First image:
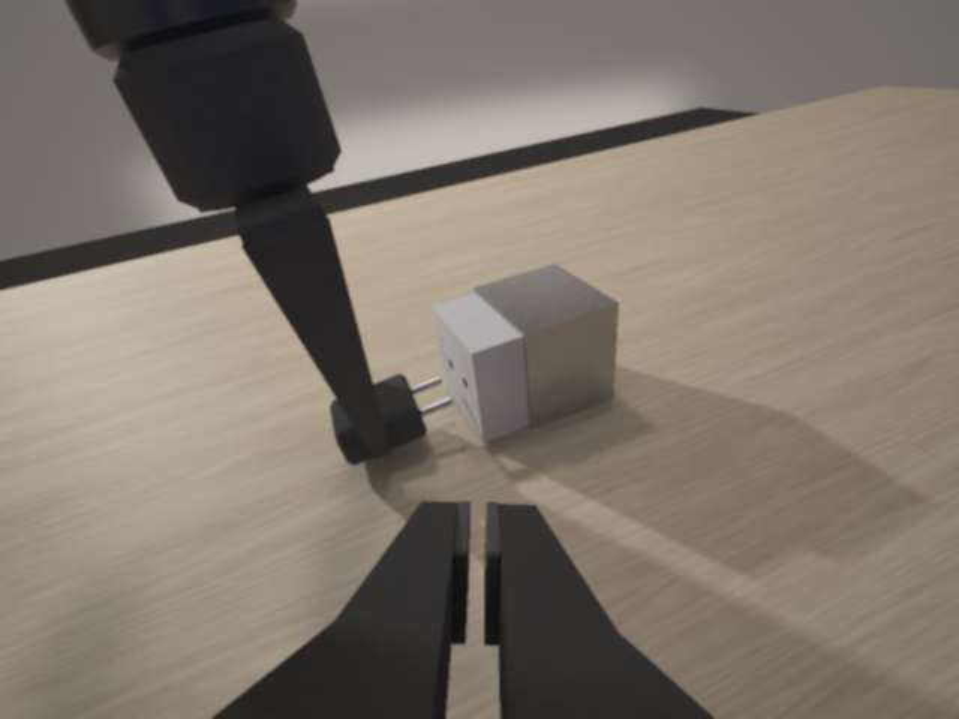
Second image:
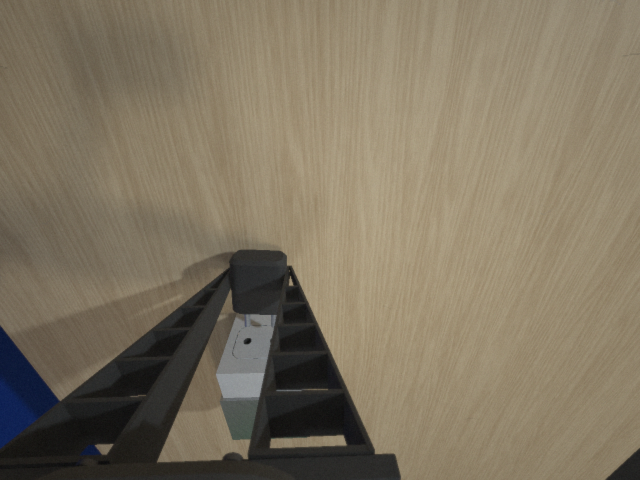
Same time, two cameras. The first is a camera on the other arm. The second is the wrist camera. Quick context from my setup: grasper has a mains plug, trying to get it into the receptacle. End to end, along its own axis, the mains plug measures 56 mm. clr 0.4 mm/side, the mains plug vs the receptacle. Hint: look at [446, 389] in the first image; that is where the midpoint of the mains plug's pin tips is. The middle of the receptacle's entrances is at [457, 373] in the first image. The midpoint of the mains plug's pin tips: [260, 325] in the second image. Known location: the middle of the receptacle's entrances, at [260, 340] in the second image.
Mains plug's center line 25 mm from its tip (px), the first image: [399, 409]
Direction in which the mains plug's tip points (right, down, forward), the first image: [0.92, -0.37, 0.13]
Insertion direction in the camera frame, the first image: [0.91, -0.31, 0.27]
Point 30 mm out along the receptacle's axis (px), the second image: [255, 309]
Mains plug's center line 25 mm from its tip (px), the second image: [260, 296]
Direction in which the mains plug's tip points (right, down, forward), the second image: [-0.05, 0.93, 0.35]
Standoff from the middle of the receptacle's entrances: 7.3 mm
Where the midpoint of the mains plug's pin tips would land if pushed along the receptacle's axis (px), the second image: [262, 333]
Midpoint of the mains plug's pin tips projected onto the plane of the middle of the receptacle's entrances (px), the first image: [459, 384]
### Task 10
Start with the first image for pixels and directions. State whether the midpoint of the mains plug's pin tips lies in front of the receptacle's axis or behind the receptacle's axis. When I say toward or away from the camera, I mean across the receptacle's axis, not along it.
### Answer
Behind
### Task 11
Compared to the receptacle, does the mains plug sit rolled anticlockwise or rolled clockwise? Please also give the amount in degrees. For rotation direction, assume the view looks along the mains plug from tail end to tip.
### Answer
0°
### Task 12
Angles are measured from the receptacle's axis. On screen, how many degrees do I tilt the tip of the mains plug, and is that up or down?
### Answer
3°, down
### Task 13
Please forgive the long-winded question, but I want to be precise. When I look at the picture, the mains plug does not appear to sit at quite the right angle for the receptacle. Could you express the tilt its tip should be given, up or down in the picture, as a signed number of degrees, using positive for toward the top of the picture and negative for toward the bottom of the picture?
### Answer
-3°
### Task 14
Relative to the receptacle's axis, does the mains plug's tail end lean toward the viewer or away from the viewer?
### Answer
Away
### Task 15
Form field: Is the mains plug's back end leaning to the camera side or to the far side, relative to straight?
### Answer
The back end leans 8° to the far side.
